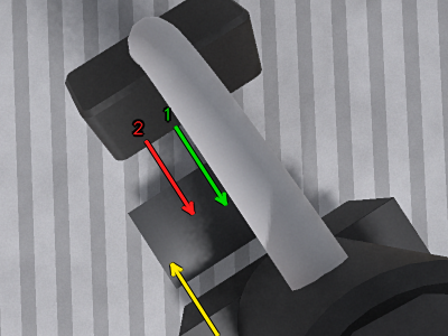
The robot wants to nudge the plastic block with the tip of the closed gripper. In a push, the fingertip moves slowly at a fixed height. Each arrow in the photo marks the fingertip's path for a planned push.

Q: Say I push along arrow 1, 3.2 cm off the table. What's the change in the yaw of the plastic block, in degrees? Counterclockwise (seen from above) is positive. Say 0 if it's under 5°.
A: -36
